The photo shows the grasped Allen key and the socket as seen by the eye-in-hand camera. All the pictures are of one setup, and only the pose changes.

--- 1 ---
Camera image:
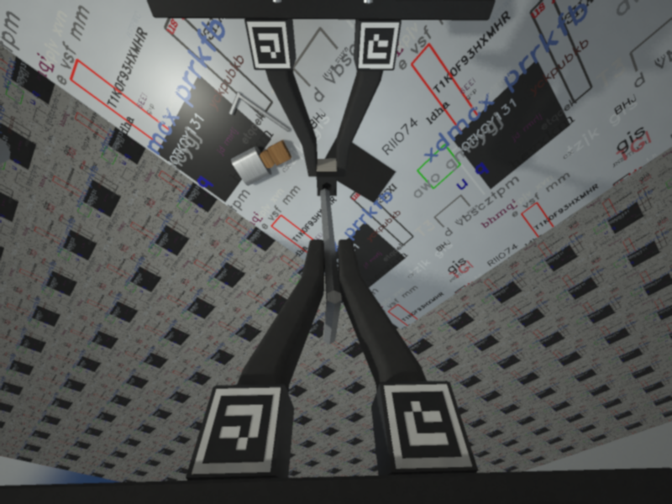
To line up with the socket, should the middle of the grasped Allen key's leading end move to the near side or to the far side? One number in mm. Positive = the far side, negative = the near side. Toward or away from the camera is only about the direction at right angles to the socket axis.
-0.4
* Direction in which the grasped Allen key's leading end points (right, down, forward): [-0.07, -0.69, 0.72]

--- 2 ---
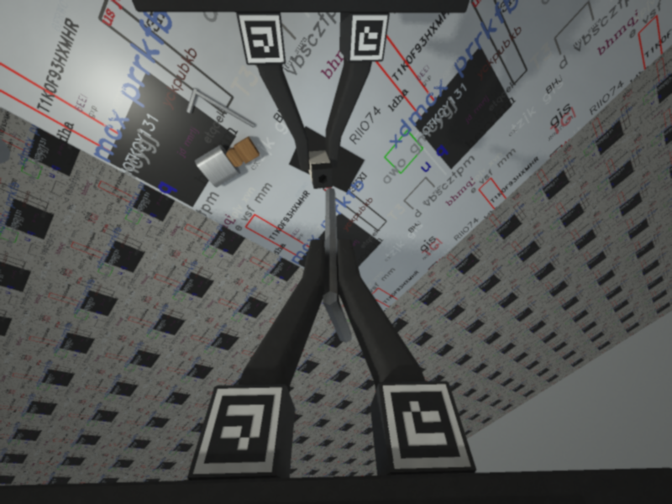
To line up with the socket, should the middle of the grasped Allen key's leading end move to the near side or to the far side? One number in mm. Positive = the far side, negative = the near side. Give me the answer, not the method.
-1.7
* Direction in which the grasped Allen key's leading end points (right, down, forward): [-0.02, -0.70, 0.71]

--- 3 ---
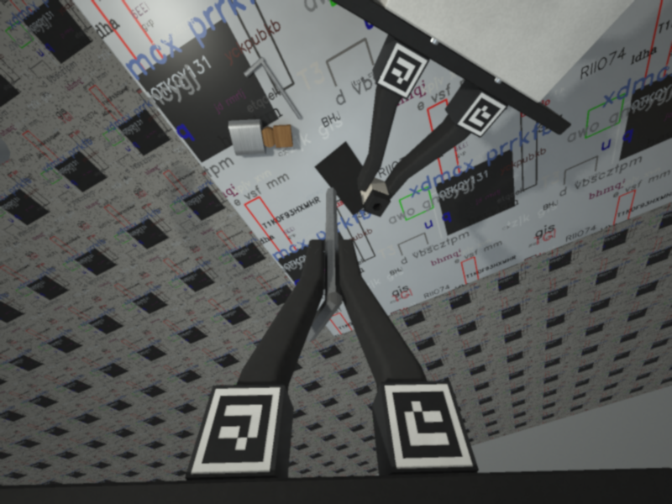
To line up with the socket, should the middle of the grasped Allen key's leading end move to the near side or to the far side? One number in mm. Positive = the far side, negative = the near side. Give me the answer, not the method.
17.3
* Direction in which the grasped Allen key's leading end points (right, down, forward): [-0.02, -0.70, 0.71]
